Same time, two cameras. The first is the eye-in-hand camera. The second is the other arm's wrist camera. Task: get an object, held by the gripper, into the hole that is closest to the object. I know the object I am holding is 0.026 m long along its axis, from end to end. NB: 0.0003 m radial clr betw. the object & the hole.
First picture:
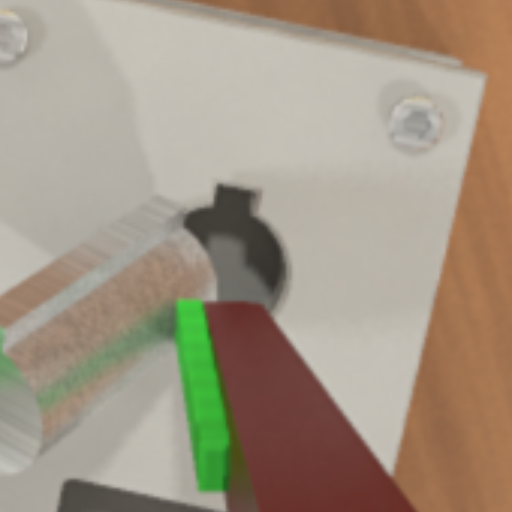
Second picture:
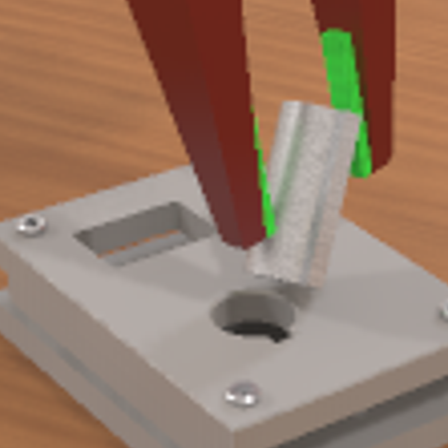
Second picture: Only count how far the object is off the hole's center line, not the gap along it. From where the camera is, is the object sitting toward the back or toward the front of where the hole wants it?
back
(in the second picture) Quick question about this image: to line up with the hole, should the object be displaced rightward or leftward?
It should be displaced leftward.
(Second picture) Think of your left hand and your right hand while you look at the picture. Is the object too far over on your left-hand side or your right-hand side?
It's too far over on the right-hand side.
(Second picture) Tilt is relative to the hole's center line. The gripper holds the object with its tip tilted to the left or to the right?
The tip is tilted to the left.
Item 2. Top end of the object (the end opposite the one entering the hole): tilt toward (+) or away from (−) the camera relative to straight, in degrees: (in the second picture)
-33°
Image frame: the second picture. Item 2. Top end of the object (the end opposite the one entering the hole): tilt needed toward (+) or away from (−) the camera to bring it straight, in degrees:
33°
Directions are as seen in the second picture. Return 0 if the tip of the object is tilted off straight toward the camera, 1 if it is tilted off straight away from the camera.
0
